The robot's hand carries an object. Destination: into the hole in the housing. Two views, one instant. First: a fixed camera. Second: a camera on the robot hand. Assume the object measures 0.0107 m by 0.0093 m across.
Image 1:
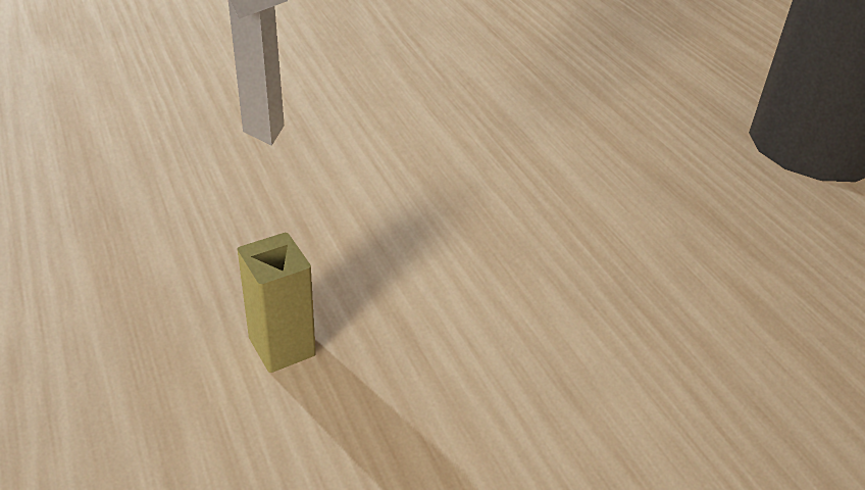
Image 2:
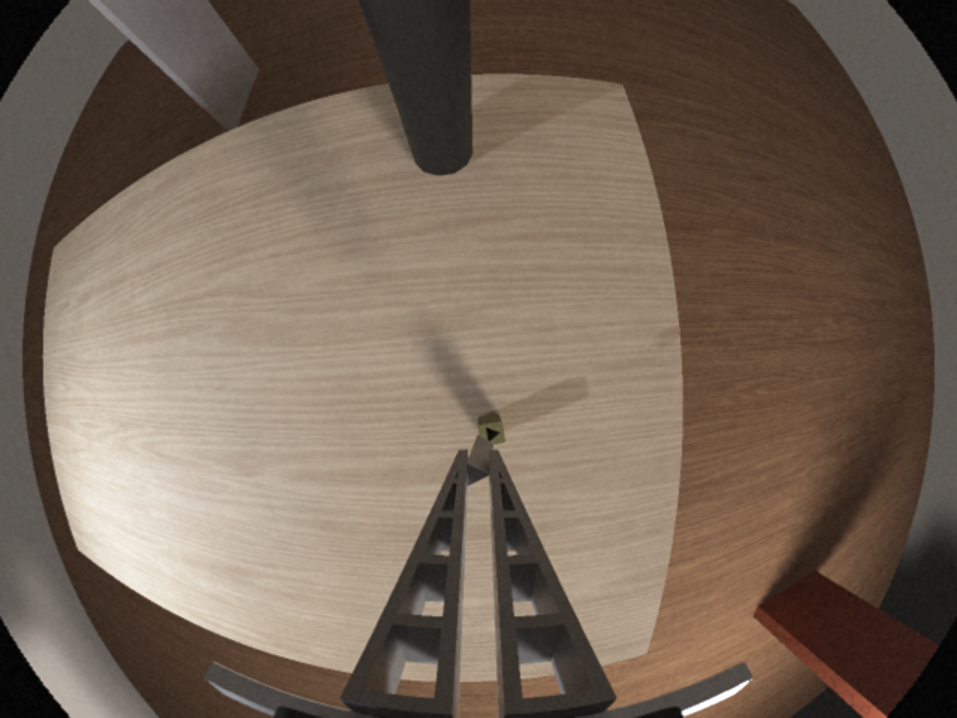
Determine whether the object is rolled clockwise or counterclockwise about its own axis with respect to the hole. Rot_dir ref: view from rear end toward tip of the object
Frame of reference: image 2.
Clockwise
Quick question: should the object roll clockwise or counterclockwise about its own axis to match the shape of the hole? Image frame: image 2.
Counterclockwise
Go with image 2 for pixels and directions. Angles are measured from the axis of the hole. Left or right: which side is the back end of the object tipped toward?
Left
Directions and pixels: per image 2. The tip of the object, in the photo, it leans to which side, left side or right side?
right
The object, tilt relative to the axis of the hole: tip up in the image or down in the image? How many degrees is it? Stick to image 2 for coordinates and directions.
Down, 0.6 deg
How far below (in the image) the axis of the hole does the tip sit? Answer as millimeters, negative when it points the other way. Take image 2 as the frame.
-2.1
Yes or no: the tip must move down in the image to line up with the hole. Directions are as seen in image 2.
Yes
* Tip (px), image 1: (266, 134)
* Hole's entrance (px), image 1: (273, 257)
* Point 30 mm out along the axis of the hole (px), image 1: (265, 168)
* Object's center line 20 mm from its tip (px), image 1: (259, 60)
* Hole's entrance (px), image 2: (491, 434)
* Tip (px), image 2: (483, 443)
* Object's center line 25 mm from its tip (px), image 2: (479, 454)
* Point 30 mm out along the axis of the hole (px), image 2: (493, 444)
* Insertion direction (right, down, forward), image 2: [0.00, 0.01, 1.00]
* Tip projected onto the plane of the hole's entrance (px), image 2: (482, 431)
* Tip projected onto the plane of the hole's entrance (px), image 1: (276, 241)
